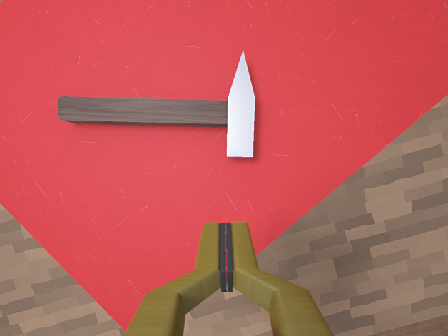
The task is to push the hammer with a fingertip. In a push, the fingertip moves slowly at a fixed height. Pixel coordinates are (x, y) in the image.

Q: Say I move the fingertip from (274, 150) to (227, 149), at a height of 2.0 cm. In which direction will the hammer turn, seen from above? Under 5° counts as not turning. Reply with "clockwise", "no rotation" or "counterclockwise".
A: clockwise
